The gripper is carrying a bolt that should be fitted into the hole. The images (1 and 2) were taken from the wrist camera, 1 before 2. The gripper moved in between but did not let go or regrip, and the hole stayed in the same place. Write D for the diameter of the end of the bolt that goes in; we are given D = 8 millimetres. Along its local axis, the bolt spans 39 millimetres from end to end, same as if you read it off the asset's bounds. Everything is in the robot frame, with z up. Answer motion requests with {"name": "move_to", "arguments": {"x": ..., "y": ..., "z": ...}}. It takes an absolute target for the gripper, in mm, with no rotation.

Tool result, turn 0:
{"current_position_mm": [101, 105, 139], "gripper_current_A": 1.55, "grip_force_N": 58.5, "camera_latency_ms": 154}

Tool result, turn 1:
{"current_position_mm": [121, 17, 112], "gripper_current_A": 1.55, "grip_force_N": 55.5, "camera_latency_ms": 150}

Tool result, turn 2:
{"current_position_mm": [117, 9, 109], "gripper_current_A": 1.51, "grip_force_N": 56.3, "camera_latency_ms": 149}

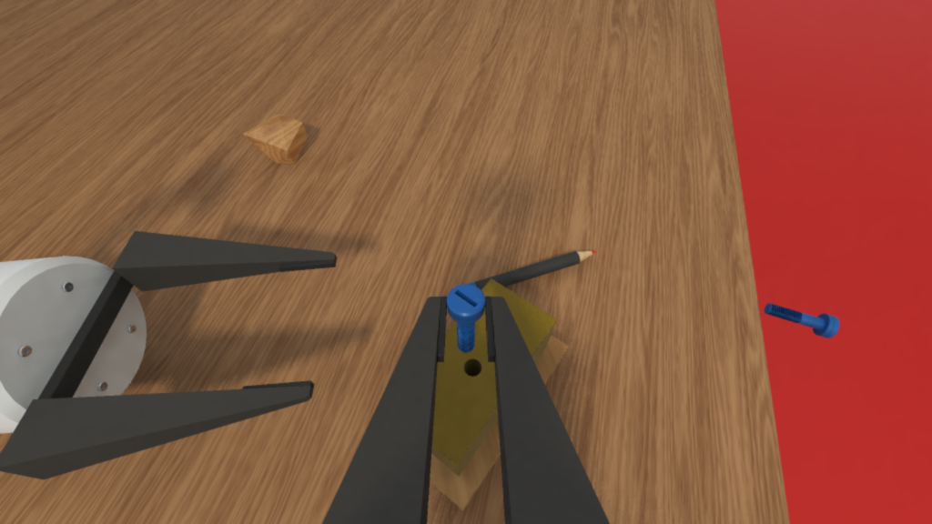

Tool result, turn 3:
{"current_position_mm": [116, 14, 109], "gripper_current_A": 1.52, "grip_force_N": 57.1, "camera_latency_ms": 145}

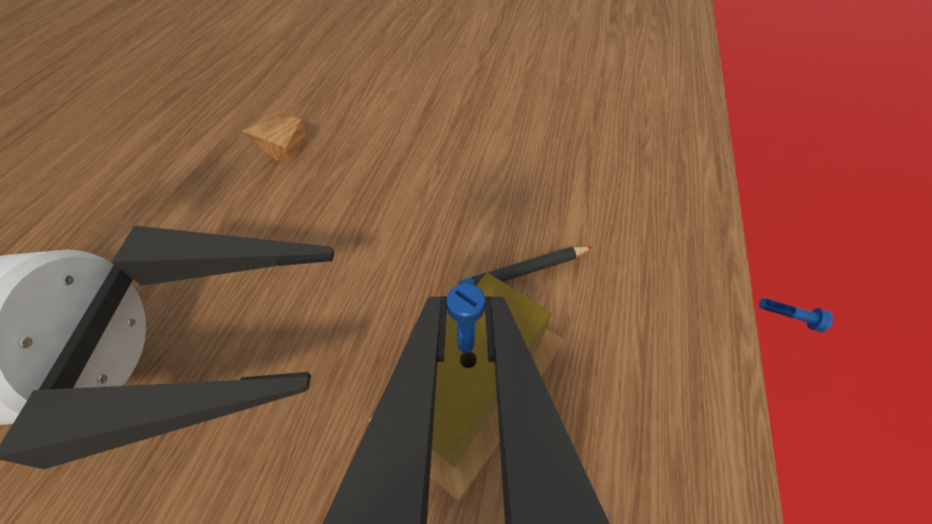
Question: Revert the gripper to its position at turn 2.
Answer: {"name": "move_to", "arguments": {"x": 117, "y": 9, "z": 109}}
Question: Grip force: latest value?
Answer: 57.1 N
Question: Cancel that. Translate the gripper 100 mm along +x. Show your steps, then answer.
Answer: Now at [116, 14, 109]
Move by [100, 0, 0]
x: 116 + 100 = 216
y: 14 + 0 = 14
z: 109 + 0 = 109
Answer: {"name": "move_to", "arguments": {"x": 216, "y": 14, "z": 109}}
